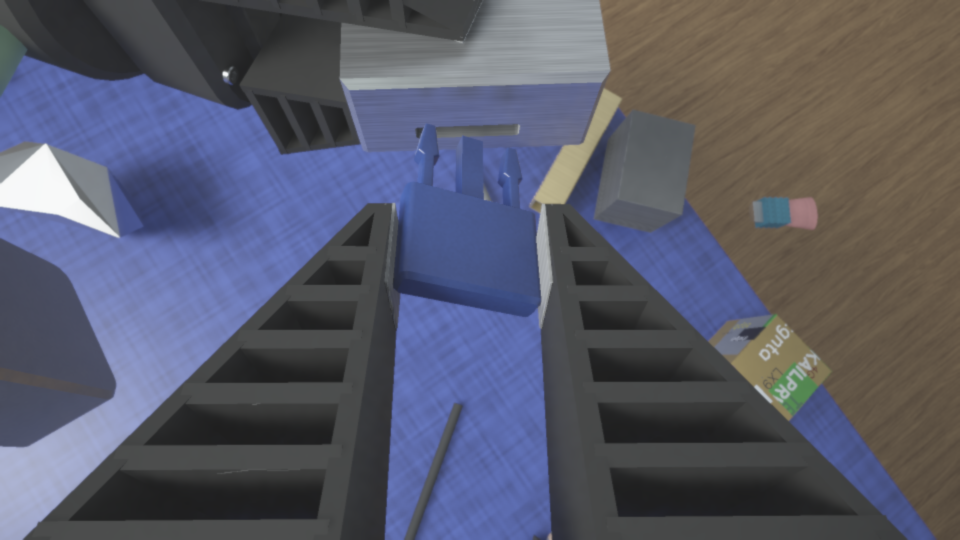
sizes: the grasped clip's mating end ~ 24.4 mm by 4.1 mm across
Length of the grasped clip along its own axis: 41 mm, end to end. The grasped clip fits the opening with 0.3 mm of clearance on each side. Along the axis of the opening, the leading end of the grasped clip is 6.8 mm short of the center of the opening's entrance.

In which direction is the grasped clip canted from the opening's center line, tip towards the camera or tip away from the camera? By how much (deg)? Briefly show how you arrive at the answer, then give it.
If it were straight, the grasped clip would be seen about 58° from end-on
It's seen about 43° from end-on
Its rear end leans 58 - 43 = 15° towards the camera, so its tip points away from the camera
Answer: 15° away
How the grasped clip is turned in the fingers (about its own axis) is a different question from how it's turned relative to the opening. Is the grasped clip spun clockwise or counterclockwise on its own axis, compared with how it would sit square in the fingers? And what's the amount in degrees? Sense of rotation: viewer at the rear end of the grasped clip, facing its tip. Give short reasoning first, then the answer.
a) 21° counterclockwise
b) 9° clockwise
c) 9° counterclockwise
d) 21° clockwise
Across its tip, its midline runs from [422, 129] to [513, 155]
Square in the fingers, that would run from [421, 142] to [517, 143]
So it's rolled about 21° clockwise
Answer: d
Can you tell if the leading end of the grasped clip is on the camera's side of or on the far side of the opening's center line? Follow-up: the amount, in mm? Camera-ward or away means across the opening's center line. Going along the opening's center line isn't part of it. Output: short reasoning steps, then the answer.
Tip at [469, 143], opening at [467, 131]
Gap along the axis ≈ 6.8 mm
Pushed straight in, it lands at [467, 117]
Its miss has a component of 13.5 px towards the camera
Scale that way ≈ 2.43 px/mm
Offset = 13.5 / 2.43 = 5.6 mm
Answer: 5.6 mm to the camera's side
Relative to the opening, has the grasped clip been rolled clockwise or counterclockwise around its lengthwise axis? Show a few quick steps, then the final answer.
Across its tip, its midline runs from [422, 129] to [513, 155]
Matched to the opening, that would run from [421, 142] to [517, 143]
So it's rolled about 21° clockwise
Answer: clockwise
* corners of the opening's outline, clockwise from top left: [414, 127], [520, 123], [518, 135], [416, 138]
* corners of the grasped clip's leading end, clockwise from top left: [425, 122], [517, 149], [509, 161], [420, 136]
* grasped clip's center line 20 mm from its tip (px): [469, 210]
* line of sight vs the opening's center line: 57°
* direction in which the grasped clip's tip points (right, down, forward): [-0.01, -0.83, 0.56]
